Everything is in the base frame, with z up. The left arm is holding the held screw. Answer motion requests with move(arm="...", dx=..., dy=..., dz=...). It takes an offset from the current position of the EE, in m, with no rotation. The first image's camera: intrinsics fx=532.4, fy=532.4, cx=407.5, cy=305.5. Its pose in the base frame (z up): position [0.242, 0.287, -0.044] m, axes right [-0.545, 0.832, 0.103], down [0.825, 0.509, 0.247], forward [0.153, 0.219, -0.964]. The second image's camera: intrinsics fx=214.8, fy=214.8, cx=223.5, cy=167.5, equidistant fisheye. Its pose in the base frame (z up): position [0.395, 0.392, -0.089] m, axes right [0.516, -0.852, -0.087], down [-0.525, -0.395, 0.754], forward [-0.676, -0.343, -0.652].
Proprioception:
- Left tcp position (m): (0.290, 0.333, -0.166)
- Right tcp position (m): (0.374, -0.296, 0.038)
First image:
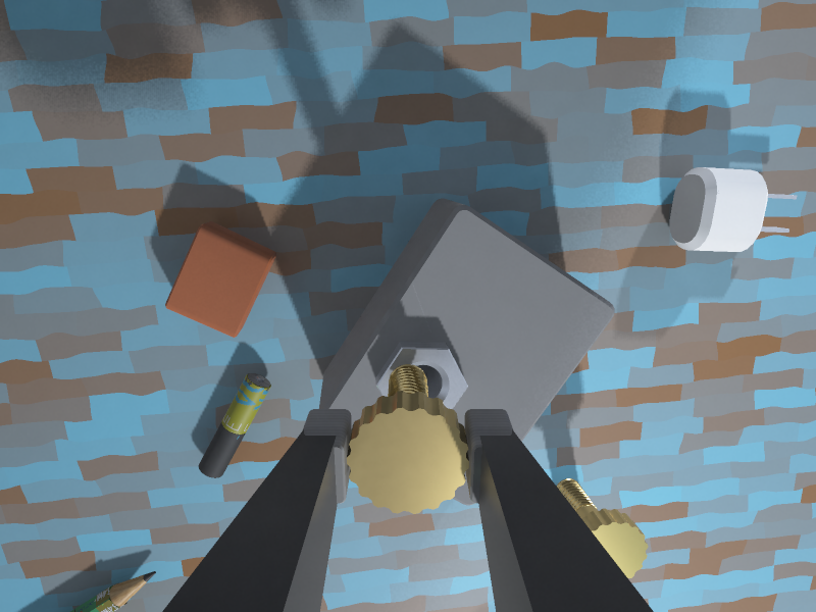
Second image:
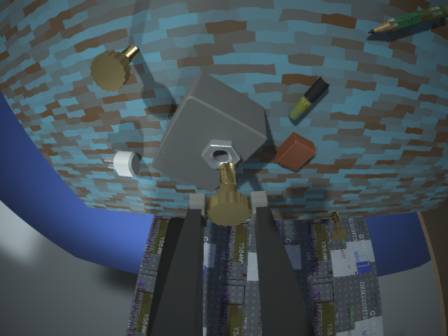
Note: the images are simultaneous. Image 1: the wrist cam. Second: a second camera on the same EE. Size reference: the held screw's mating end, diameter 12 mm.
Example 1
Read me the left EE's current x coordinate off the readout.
0.290 m
